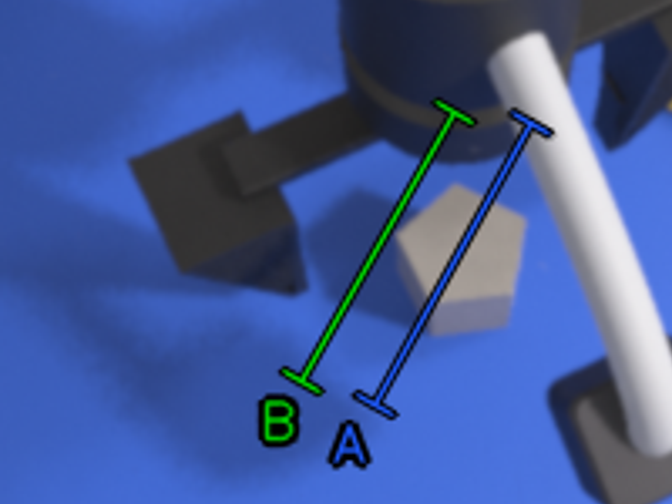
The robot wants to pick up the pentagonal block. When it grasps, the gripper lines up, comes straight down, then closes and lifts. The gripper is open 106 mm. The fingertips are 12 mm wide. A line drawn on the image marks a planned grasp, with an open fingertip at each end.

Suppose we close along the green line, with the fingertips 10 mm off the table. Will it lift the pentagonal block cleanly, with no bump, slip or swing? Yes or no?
No
